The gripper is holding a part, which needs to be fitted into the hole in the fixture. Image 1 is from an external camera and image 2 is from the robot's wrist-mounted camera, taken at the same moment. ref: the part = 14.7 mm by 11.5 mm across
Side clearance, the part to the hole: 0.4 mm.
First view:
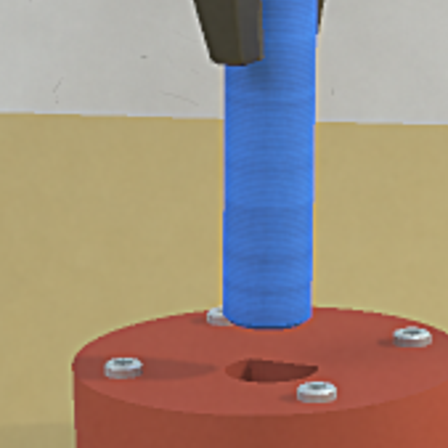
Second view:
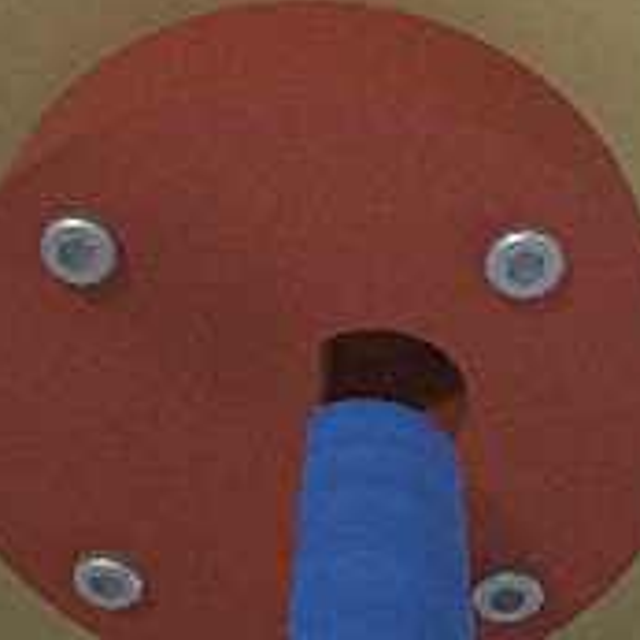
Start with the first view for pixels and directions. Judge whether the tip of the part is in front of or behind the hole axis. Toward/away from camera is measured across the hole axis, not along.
Behind
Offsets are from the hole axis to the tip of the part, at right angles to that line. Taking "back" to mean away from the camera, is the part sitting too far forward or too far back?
too far back
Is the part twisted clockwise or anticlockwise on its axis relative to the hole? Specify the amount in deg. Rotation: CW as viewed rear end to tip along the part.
0°
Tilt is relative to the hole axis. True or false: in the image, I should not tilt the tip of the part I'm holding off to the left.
True
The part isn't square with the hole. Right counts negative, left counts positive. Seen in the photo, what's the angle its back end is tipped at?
-2°
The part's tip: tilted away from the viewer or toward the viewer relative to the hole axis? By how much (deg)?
1° away
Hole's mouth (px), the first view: (271, 369)
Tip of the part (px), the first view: (267, 318)
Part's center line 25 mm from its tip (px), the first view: (268, 170)
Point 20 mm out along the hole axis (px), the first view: (268, 251)
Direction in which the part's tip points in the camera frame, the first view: [-0.02, 0.93, 0.36]
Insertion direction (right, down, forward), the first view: [0.02, 0.94, 0.34]
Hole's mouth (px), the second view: (375, 404)
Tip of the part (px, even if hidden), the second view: (365, 469)
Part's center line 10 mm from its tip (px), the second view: (363, 541)
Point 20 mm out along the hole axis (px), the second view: (372, 551)
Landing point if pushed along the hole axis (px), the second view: (367, 412)
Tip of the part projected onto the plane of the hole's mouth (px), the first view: (268, 367)
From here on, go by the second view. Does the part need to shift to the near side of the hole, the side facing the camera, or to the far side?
near
